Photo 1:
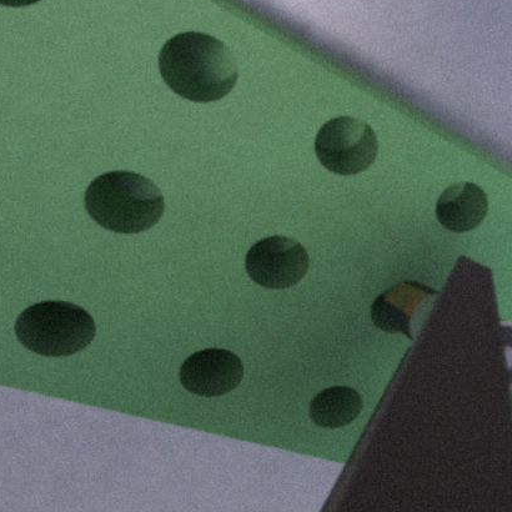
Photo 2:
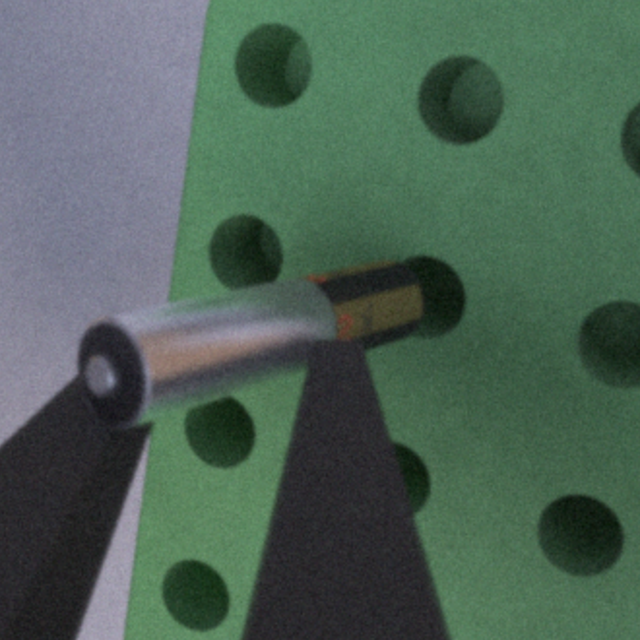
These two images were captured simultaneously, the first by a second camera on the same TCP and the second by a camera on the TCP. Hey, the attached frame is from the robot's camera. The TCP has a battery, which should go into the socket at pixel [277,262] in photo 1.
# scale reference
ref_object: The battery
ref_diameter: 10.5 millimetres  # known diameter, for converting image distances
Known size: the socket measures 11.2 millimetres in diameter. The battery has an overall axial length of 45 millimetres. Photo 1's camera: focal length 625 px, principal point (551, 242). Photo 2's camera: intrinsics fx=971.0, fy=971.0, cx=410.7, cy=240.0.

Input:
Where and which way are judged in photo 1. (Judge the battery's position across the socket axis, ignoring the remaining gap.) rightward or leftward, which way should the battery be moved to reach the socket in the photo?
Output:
leftward

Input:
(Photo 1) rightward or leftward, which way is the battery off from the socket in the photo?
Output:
rightward

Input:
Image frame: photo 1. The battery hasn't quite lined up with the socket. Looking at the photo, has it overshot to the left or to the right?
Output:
It has overshot to the right.

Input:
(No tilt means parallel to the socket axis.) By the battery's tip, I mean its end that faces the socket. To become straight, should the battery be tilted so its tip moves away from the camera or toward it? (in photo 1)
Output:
It should be tilted so its tip moves toward the camera.

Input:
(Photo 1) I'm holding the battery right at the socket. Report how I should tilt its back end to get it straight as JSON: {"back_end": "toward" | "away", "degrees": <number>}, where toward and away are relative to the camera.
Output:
{"back_end": "away", "degrees": 16}

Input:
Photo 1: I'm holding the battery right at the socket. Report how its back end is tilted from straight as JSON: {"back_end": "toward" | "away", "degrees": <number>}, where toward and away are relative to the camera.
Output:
{"back_end": "toward", "degrees": 16}

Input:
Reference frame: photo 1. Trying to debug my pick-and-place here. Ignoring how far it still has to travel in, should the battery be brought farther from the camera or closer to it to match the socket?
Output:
Closer

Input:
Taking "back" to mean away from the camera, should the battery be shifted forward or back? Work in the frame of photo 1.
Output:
forward

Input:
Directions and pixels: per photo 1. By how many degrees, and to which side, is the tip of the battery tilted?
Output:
10° to the left

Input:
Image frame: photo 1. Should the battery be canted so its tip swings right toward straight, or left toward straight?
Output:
Right

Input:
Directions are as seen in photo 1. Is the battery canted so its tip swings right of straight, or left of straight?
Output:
Left
